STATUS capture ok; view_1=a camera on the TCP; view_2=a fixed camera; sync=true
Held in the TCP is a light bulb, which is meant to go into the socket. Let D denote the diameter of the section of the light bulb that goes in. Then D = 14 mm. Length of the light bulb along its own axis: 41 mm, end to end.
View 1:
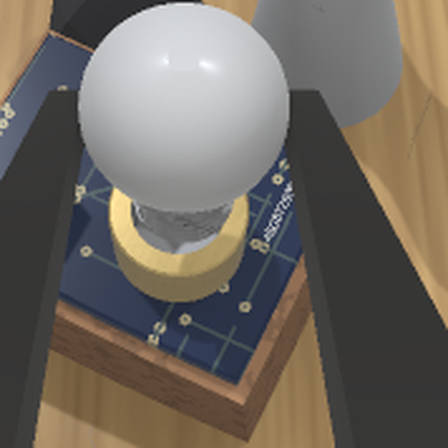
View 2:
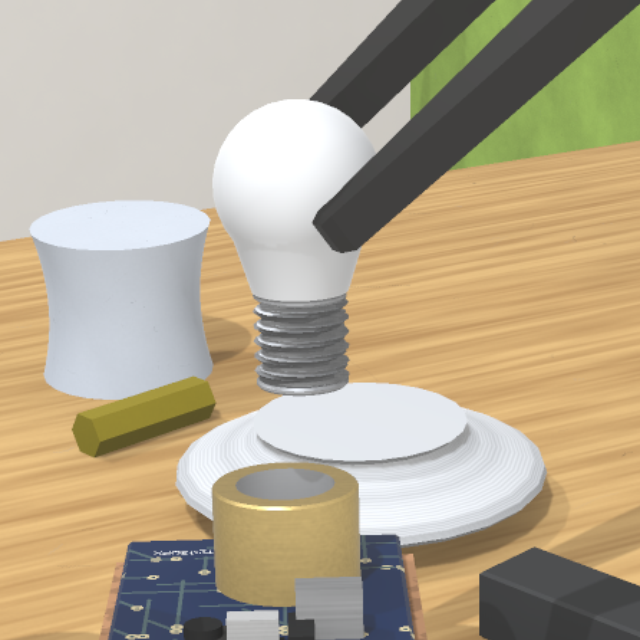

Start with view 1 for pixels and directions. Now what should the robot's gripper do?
Shift the light bulb 1 mm left and 4 mm farther from the camera. Then guide it straight in.
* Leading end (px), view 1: [184, 198]
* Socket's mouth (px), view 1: [178, 209]
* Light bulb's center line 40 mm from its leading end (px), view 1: [184, 63]
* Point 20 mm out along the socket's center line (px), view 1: [177, 158]
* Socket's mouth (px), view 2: [285, 483]
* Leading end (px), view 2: [302, 384]
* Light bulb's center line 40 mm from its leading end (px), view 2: [295, 109]
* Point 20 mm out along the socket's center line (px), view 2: [281, 351]
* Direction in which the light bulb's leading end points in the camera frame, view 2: [0.02, 0.96, 0.29]
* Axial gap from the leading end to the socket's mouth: 14 mm
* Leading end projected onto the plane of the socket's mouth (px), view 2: [305, 478]
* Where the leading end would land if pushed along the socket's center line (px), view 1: [184, 232]
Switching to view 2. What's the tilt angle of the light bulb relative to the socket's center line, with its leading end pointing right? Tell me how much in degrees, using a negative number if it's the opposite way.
0
